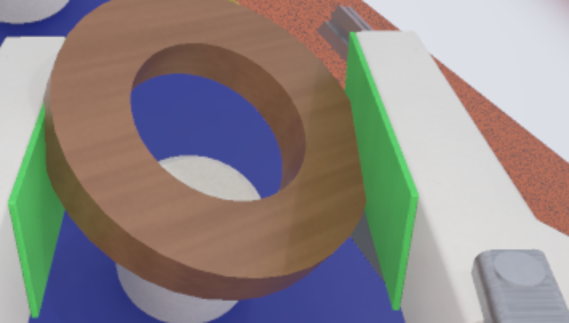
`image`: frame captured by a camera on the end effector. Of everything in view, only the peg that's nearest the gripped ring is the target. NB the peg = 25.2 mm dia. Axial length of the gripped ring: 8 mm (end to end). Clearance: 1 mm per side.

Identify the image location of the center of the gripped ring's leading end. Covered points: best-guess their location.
(201, 145)
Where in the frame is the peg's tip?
(195, 212)
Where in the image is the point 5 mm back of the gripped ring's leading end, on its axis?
(214, 127)
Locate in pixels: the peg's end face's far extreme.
(206, 160)
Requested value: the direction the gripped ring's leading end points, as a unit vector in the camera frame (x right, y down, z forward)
[-0.38, 0.57, 0.73]
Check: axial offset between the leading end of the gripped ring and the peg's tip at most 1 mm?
No
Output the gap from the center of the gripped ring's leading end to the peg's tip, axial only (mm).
16.2
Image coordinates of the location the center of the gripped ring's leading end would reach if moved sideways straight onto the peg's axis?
(207, 160)
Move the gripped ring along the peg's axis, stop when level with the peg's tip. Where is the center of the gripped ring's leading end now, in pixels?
(190, 198)
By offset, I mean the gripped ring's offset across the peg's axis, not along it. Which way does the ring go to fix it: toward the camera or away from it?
Toward the camera, 2.3 mm.
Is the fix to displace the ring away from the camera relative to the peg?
No
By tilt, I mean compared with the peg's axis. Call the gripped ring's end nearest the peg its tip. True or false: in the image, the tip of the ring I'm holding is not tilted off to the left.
False
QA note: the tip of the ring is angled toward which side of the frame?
Left
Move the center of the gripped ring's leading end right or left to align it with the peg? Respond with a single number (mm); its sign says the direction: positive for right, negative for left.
1.4
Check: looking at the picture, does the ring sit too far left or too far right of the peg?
Too far left
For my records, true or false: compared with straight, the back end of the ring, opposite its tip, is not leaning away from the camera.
False
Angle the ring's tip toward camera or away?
away
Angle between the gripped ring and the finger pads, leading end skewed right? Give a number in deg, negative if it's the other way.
-23
